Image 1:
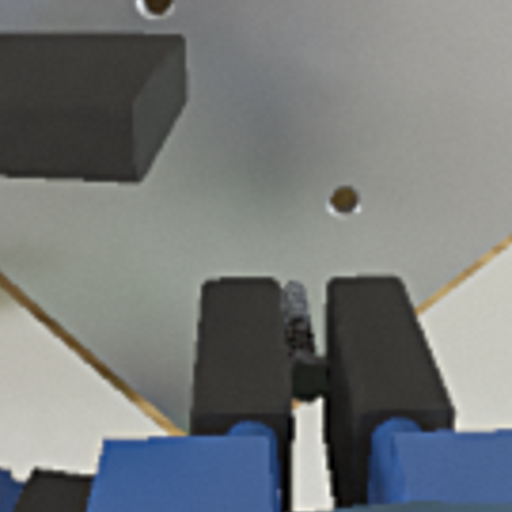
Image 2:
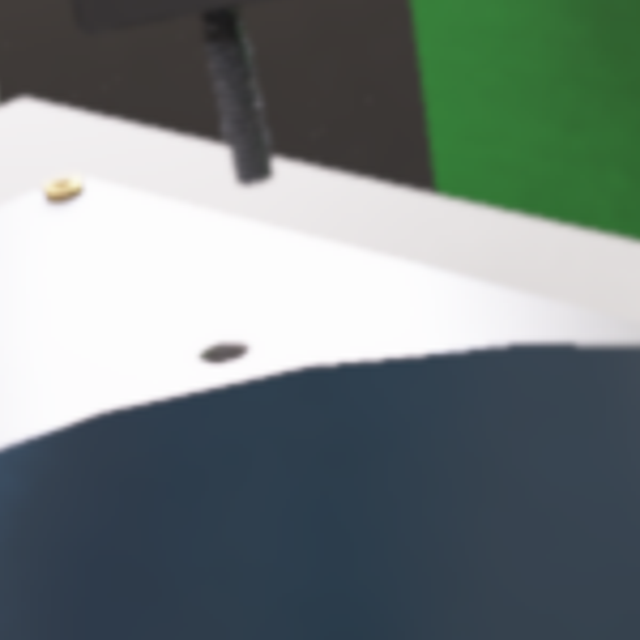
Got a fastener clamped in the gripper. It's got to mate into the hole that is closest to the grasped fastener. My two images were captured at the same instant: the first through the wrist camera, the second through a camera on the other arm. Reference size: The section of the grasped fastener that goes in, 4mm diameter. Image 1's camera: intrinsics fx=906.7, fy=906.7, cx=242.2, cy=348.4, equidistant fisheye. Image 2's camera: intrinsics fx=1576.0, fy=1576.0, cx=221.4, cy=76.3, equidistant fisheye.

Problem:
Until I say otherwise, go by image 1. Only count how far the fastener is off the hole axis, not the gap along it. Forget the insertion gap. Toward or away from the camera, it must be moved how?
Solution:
Toward the camera
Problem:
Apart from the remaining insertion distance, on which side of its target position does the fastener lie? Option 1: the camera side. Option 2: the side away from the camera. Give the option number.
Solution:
2
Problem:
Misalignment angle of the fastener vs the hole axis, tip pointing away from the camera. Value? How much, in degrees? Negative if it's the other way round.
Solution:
2
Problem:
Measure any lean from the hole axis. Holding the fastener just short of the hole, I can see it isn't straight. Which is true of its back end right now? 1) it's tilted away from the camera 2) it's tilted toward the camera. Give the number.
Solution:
2
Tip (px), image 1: (293, 291)
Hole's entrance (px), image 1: (344, 202)
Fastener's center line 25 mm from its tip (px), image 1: (304, 368)
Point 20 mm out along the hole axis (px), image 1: (361, 246)
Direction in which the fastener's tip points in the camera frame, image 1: [-0.01, -0.46, 0.89]
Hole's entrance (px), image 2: (224, 352)
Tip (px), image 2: (255, 178)
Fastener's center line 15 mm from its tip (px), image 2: (222, 24)
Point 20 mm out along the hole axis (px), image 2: (191, 173)
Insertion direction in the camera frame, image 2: [0.16, 0.94, 0.28]
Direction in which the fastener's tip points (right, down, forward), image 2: [0.20, 0.93, 0.30]
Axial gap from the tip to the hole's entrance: 22.3 mm
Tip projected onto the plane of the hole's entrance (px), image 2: (291, 391)
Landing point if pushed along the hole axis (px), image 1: (283, 236)
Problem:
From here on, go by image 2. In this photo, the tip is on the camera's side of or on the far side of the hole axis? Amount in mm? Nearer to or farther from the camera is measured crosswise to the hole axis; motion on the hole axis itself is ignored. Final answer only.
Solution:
Camera's side, 11.0 mm
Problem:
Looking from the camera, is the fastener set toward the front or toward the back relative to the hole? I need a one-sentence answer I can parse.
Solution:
It is set toward the front.
